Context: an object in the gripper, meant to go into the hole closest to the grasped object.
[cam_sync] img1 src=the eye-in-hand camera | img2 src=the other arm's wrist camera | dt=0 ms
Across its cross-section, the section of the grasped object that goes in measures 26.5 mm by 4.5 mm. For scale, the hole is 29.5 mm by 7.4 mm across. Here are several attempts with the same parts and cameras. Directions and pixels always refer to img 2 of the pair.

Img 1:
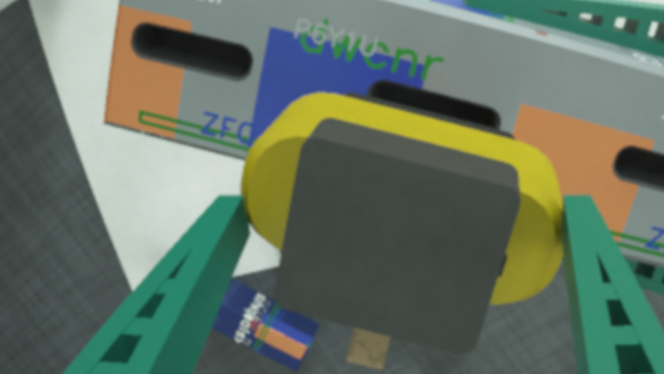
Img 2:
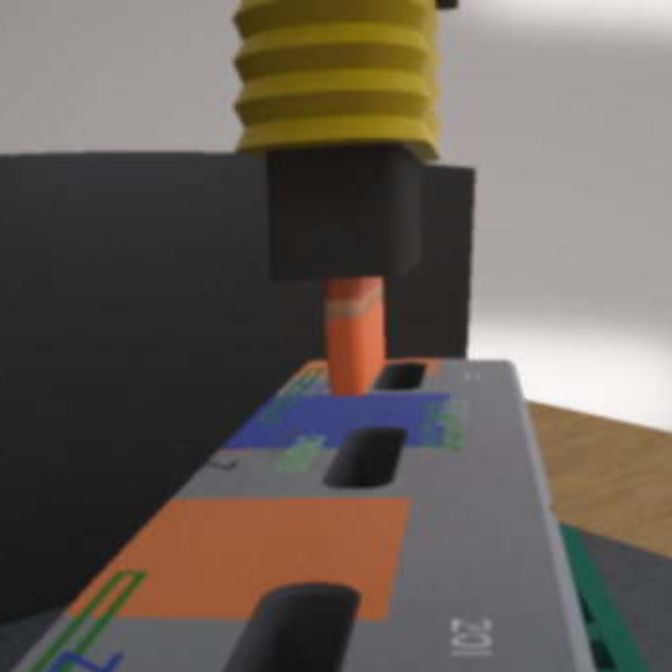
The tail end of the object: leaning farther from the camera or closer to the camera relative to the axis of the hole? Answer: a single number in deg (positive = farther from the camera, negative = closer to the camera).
0
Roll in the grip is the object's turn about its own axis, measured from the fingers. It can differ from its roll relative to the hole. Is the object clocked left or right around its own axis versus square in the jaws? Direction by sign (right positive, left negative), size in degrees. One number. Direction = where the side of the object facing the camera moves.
-15
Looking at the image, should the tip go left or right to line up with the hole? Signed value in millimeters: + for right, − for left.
+0.9
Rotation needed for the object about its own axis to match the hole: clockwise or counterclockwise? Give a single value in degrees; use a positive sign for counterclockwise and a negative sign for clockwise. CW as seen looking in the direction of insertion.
0
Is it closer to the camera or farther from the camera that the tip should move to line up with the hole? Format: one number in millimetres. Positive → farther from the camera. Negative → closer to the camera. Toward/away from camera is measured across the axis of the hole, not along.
-0.5
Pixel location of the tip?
(359, 377)
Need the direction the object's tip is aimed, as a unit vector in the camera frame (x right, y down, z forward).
[0.01, 0.94, 0.35]
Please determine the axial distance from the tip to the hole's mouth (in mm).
10.6

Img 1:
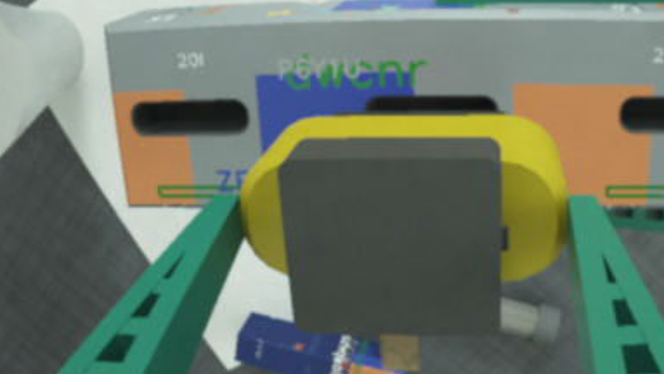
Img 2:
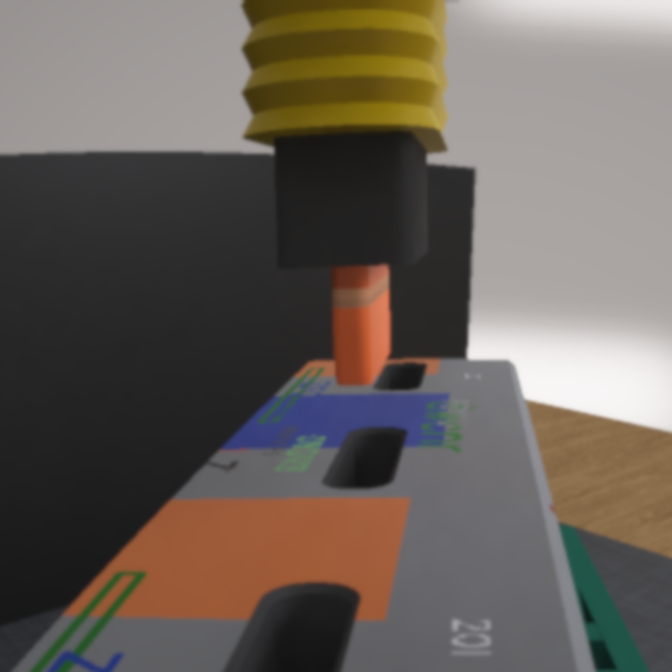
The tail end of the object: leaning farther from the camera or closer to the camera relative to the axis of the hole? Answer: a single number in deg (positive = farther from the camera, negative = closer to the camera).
0
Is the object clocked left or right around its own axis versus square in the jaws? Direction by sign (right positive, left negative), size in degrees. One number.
0
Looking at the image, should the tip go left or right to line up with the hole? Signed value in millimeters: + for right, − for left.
0.0
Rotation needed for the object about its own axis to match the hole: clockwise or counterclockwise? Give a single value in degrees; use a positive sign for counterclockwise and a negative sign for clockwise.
0
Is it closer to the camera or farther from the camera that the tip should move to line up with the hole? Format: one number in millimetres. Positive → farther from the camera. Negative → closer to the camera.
0.0
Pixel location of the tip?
(365, 367)
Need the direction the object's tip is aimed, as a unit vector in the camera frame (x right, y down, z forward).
[0.01, 0.94, 0.35]
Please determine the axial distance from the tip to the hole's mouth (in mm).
12.0

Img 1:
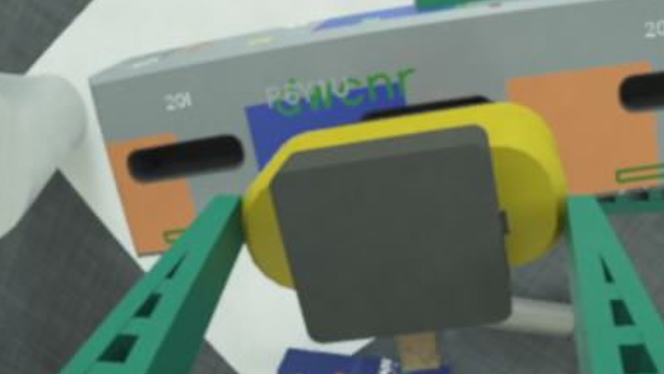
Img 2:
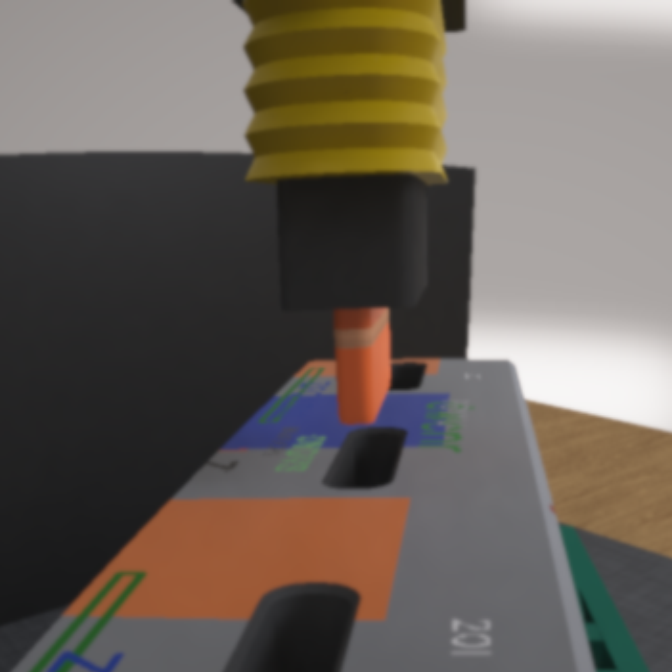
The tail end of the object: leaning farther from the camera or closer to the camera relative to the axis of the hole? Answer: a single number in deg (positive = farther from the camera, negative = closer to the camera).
0
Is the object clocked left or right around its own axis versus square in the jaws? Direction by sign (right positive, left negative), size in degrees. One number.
+8
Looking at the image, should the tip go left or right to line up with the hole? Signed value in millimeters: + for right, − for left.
0.0
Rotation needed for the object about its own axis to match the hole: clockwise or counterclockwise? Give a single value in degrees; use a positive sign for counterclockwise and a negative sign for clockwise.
0
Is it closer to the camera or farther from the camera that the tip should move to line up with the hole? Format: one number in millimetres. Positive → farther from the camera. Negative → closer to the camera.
-0.3
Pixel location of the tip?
(366, 402)
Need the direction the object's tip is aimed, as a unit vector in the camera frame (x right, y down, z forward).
[0.01, 0.94, 0.35]
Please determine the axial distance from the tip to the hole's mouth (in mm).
7.2
